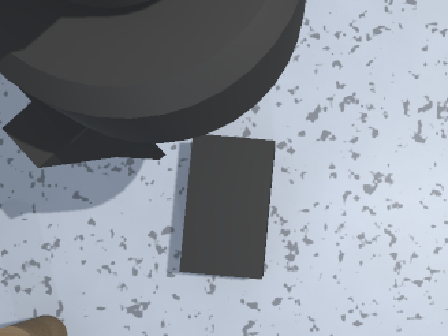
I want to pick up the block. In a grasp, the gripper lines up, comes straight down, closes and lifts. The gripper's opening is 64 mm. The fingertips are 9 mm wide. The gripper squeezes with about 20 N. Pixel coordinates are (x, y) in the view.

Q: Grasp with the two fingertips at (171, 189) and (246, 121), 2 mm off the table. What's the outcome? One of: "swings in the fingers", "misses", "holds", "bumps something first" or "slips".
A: slips
